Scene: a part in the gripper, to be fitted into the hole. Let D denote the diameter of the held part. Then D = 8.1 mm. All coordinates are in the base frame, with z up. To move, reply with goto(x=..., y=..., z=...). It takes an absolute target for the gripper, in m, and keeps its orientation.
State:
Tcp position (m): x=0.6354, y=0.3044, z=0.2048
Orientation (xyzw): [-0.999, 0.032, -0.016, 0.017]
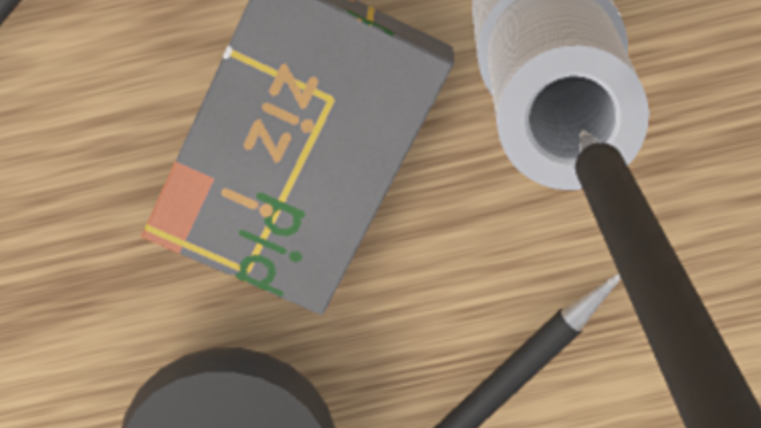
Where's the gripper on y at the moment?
0.3044
